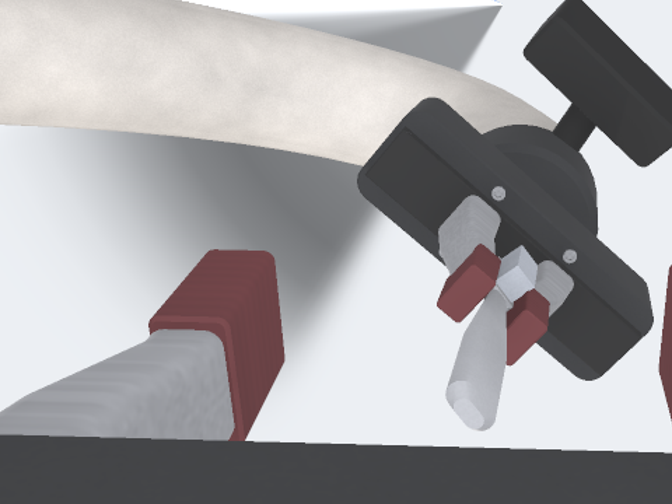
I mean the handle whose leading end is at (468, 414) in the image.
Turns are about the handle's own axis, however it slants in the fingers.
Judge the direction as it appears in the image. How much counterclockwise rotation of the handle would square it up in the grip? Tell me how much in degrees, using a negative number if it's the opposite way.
12.4
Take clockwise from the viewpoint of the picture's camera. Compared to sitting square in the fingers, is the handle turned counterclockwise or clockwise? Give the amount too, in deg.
12.4° clockwise
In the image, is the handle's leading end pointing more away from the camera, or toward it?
Toward
